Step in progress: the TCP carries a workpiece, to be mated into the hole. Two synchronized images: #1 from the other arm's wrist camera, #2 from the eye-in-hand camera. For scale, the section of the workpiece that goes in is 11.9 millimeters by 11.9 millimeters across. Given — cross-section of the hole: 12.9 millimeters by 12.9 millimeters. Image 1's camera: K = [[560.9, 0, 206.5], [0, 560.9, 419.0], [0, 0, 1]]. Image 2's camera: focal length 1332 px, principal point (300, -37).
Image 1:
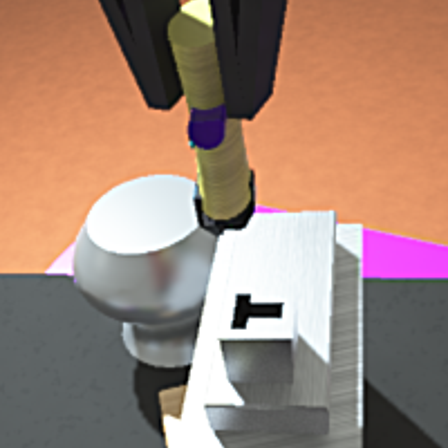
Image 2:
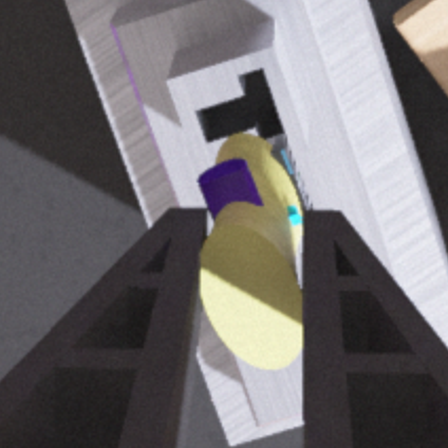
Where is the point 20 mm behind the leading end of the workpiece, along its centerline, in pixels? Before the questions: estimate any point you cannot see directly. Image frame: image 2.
(257, 227)
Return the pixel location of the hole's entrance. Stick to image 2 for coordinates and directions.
(237, 115)
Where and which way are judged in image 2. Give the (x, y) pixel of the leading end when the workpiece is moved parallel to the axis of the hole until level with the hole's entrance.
(264, 117)
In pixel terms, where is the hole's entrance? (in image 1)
(257, 311)
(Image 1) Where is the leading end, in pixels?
(231, 227)
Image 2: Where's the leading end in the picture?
(260, 171)
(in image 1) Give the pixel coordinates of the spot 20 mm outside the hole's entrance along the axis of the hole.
(250, 247)
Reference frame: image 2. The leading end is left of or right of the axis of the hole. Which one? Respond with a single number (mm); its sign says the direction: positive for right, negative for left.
4
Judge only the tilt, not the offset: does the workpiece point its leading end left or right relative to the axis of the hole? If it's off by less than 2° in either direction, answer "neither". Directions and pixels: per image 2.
neither
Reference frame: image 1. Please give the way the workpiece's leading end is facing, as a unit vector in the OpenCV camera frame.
[0.16, 0.56, 0.82]
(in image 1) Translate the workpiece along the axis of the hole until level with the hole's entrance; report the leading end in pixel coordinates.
(243, 306)
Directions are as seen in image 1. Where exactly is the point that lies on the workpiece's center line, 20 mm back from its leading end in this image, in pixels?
(219, 140)
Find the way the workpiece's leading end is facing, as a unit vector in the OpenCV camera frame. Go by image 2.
[-0.01, -0.21, 0.98]
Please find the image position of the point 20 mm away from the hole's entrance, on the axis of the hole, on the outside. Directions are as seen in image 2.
(232, 158)
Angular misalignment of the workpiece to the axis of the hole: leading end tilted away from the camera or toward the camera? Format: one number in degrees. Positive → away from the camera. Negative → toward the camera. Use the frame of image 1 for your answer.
0
